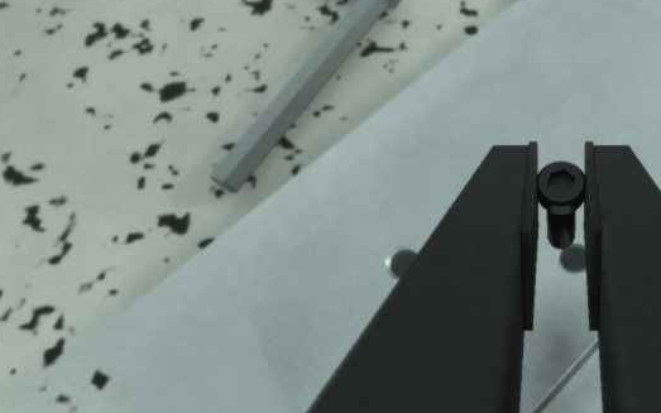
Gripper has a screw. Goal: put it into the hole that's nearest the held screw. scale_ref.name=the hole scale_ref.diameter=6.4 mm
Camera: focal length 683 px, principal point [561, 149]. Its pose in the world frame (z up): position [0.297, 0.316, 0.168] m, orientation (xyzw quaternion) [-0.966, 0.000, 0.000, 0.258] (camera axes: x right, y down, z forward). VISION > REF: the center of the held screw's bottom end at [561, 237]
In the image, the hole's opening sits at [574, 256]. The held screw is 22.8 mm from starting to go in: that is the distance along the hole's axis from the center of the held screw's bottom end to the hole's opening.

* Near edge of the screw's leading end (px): [560, 250]
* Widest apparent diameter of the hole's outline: 30 px
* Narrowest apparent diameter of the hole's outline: 28 px
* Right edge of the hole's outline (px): [589, 256]
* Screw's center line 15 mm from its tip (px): [561, 200]
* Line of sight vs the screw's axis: 23 deg
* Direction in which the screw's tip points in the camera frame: [0.00, 0.50, 0.87]
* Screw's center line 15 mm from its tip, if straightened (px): [561, 201]
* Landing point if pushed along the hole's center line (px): [561, 279]

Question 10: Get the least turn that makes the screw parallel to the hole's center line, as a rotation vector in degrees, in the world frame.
[0, 0, 0]

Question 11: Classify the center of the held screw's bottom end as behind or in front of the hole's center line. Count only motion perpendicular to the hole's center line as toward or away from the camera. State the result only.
In front

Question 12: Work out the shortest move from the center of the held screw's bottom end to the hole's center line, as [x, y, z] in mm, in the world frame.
[2.8, 5.2, 0.0]
